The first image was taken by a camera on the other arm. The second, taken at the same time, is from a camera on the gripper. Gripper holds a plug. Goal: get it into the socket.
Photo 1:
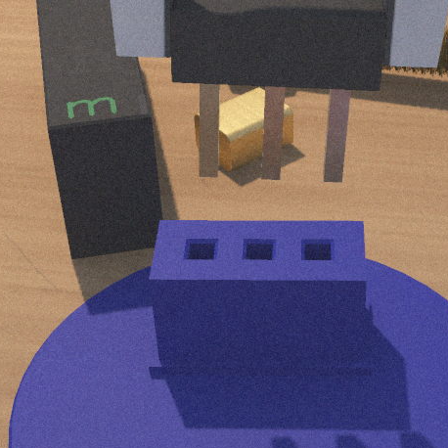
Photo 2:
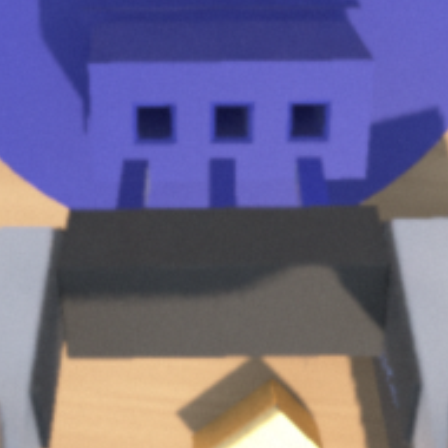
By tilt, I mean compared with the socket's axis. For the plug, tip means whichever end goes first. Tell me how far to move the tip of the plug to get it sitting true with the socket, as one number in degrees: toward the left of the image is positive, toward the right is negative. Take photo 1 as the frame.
-4°
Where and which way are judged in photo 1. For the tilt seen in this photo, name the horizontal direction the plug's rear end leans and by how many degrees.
Right, 4°
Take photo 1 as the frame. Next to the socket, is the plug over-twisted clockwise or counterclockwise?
counterclockwise
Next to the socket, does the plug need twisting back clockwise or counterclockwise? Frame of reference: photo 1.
clockwise
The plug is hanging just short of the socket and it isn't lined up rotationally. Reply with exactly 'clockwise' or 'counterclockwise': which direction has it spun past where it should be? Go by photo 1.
counterclockwise
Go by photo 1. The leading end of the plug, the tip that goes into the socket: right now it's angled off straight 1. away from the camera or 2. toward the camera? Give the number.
2
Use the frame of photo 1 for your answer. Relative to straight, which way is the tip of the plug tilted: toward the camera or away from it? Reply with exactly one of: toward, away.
toward
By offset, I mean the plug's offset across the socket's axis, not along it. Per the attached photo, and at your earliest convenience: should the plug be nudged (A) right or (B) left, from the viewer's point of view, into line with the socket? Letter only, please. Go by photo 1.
B
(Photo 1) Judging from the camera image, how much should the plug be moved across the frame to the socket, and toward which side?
3 mm toward the left
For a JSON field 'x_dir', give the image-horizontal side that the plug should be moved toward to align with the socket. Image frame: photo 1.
left
